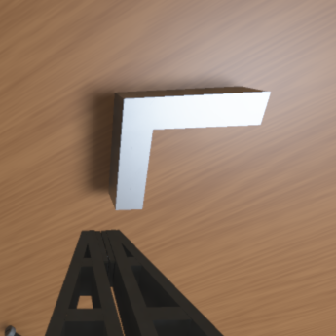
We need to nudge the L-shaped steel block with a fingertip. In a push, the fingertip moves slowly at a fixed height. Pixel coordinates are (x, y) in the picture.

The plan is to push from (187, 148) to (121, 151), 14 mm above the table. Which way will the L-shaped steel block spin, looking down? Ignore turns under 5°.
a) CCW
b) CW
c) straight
b

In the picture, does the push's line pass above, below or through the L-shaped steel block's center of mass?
Below it

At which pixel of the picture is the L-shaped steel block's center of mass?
(159, 132)

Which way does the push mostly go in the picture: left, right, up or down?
left
